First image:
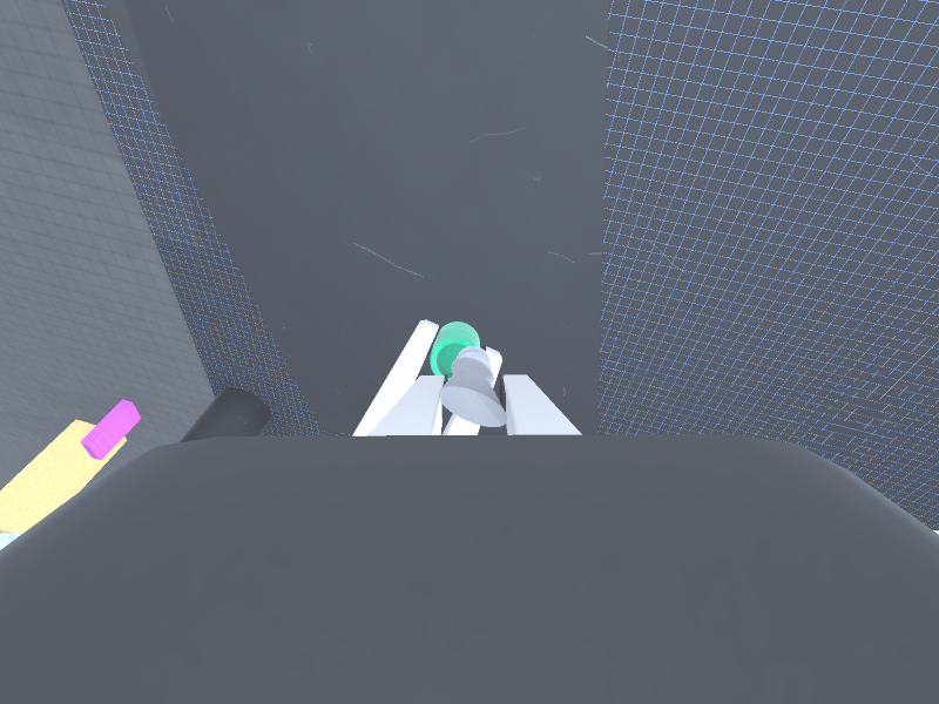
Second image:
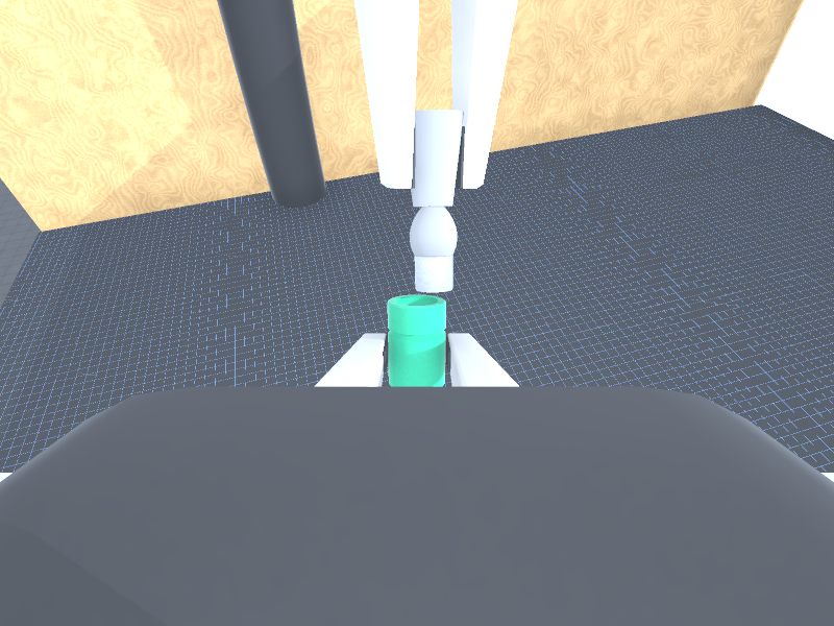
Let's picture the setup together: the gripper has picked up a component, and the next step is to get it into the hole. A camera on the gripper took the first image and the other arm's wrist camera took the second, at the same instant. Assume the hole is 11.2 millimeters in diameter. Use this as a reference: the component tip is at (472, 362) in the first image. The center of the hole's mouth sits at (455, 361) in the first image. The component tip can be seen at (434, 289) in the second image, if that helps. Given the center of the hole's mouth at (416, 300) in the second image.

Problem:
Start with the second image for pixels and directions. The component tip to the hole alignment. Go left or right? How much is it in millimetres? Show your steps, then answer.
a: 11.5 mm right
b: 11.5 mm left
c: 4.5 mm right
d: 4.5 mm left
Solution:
Tip at (434, 289), hole at (416, 300)
Gap along the axis ≈ 2.3 mm
Pushed straight in, it lands at (434, 298)
Its miss has a component of 17.2 px right
Scale that way ≈ 3.85 px/mm
Offset = 17.2 / 3.85 = 4.5 mm
Answer: d
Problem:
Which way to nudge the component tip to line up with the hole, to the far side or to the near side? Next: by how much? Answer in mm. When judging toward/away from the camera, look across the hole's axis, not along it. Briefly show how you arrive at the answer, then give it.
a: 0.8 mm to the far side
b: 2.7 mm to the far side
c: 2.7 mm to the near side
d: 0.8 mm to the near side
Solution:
The second image: tip at (434, 289), hole at (416, 300)
The first image: tip at (472, 362), hole at (455, 361)
Let g be the gap along the axis, d the offset away from the second image's camera, and s the offset to the right in the second image
s ≈ 4.5 mm
In the second image it looks 2.9 mm out along the axis: 0.97 g + 0.23 d = 2.9
In the first image it looks -0.4 mm out along the axis: 0.27 g - 0.91 d + 0.31 s = -0.4
Solving: g = 2.4 mm, d = 2.7 mm
Answer: c
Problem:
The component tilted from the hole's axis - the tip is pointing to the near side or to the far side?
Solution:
Near side
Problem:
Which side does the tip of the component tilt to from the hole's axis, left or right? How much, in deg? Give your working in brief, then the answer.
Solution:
Tip at (434, 289)
30 mm back along its center line: (432, 169)
If it were straight, that would be at (435, 169)
The difference has a component of 2.9 px left
At about 4.07 px/mm, that's 2.9 / 4.07 = 0.7 mm
Its back end leans asin(0.7 / 30) = 1° that way, so its tip points right
Answer: 1° right
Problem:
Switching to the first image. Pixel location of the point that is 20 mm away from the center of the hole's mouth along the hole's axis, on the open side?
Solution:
(452, 382)
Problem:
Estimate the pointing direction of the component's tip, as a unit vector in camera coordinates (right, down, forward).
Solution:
[0.00, -0.20, 0.98]
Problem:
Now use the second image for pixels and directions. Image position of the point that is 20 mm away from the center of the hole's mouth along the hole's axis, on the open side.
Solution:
(416, 221)
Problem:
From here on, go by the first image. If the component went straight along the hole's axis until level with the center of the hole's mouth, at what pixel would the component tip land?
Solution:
(472, 359)
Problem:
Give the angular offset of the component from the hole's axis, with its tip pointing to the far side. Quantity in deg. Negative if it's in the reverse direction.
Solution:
3
